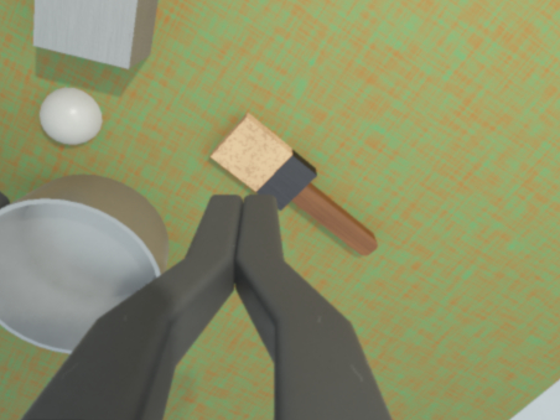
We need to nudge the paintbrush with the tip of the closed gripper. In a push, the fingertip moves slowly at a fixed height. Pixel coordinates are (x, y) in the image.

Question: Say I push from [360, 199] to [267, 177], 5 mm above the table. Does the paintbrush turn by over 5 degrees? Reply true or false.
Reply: false
